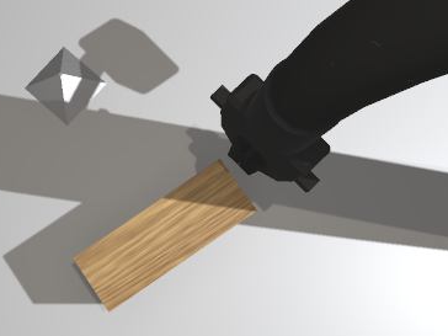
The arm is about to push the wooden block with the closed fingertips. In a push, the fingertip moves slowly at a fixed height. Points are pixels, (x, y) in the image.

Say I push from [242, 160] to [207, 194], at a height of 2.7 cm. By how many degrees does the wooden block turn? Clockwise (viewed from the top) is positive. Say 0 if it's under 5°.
0
